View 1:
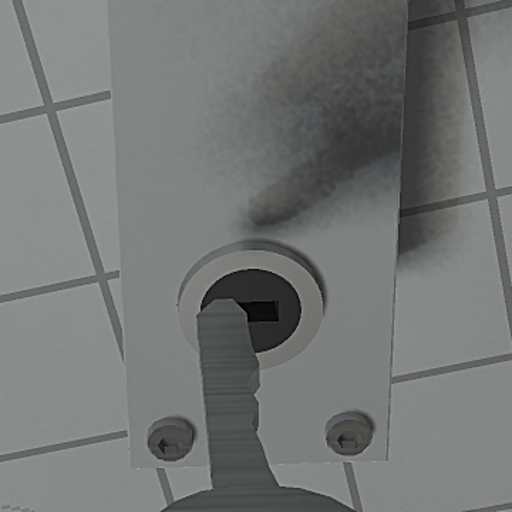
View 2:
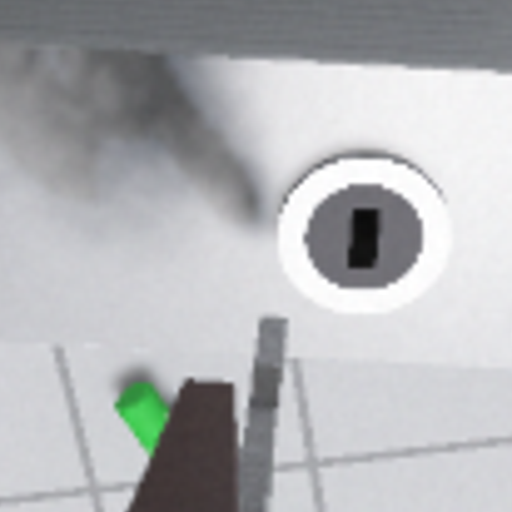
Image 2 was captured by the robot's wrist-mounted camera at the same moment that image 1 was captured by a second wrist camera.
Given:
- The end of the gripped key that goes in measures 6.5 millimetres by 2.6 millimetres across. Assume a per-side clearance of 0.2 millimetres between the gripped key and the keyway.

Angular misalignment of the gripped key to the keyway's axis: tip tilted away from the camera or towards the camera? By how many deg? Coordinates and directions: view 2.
0 deg

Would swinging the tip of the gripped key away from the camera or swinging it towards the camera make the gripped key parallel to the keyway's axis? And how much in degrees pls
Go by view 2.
0 deg

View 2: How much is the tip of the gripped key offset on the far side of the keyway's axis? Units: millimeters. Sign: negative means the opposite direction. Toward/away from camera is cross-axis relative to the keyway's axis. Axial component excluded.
3.3

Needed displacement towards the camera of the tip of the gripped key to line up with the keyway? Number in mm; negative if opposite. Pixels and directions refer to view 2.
3.3
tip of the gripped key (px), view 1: [223, 309]
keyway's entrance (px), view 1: [250, 311]
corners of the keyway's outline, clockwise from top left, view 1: [222, 302], [278, 300], [278, 320], [223, 322]
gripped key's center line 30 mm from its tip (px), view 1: [249, 492]
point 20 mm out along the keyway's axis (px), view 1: [268, 421]
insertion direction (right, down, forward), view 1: [0.01, -0.38, 0.93]
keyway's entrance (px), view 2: [364, 238]
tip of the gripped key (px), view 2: [274, 324]
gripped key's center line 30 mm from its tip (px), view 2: [251, 499]
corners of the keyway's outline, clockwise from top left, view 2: [352, 207], [381, 209], [375, 268], [347, 266]
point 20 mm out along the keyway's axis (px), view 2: [370, 335]
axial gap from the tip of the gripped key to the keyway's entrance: 11.7 mm
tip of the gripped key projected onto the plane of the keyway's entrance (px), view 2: [275, 269]
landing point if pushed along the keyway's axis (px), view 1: [216, 251]

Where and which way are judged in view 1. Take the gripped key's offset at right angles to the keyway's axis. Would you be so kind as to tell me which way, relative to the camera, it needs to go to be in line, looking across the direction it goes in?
Away from the camera

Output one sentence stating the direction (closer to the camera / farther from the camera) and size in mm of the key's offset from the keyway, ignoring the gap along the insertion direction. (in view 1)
The key is 9.3 mm closer to the camera.
